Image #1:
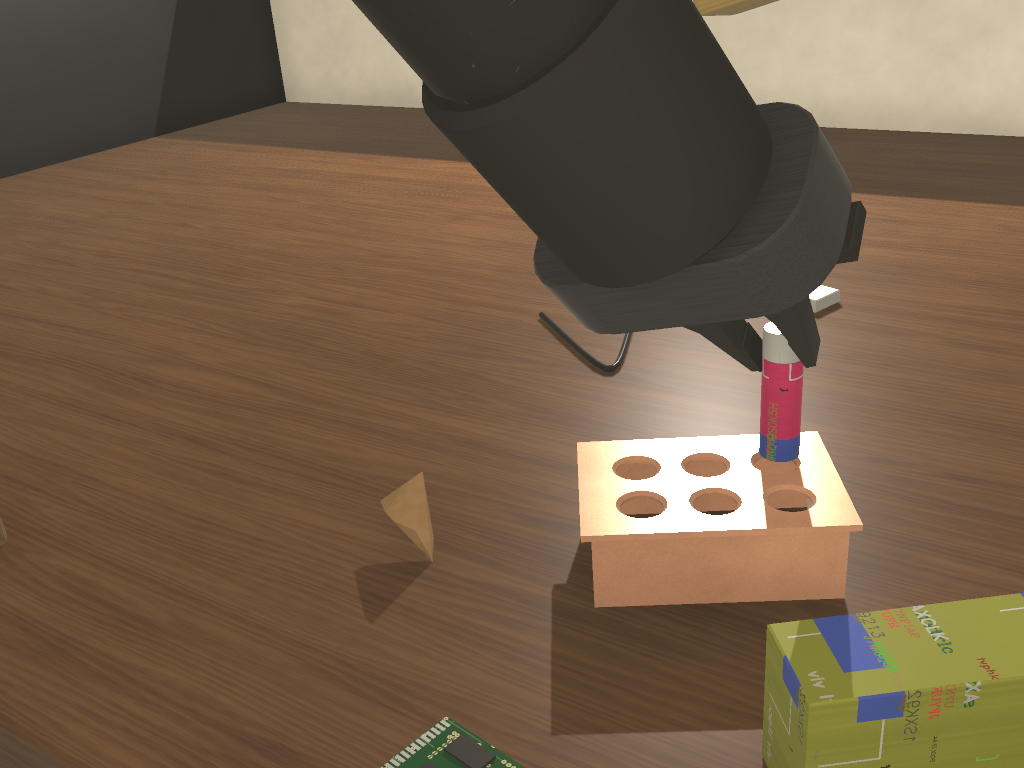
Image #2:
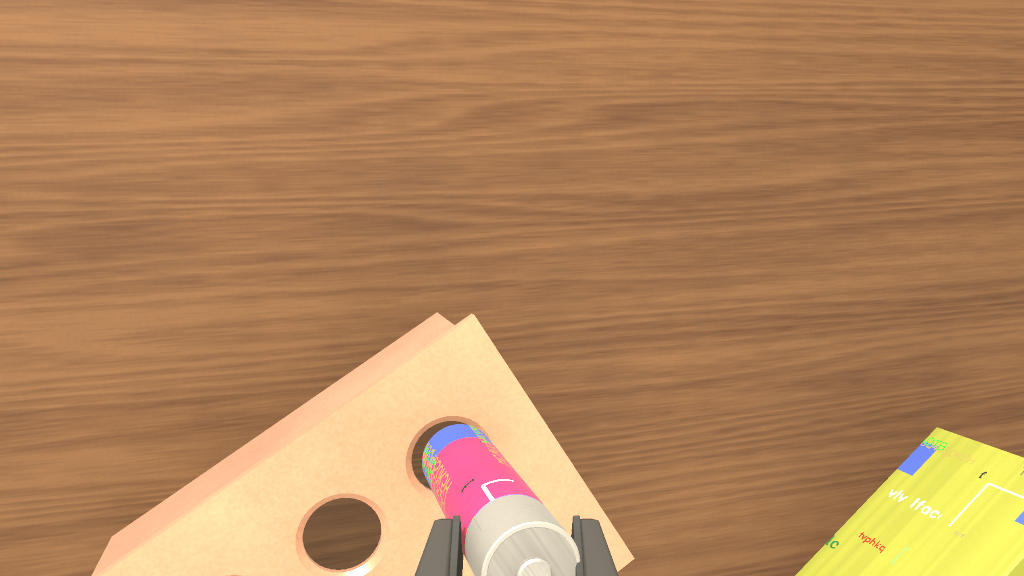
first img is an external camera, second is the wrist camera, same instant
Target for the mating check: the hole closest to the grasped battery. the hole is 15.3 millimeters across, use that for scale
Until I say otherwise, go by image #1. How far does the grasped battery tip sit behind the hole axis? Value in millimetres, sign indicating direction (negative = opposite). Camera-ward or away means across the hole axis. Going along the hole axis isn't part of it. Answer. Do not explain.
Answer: 0.7

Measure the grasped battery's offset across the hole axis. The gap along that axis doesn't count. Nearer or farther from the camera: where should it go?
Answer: nearer

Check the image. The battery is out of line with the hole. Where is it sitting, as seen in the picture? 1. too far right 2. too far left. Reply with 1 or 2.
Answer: 1
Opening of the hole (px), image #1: [775, 461]
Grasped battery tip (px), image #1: [779, 453]
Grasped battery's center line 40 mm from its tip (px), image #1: [783, 353]
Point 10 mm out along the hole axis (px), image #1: [776, 437]
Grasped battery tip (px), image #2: [457, 458]
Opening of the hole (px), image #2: [450, 459]
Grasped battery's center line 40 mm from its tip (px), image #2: [512, 542]
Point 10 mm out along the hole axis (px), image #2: [460, 476]
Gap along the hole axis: 3.1 mm
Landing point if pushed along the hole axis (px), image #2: [454, 454]
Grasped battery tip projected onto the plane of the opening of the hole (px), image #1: [778, 460]
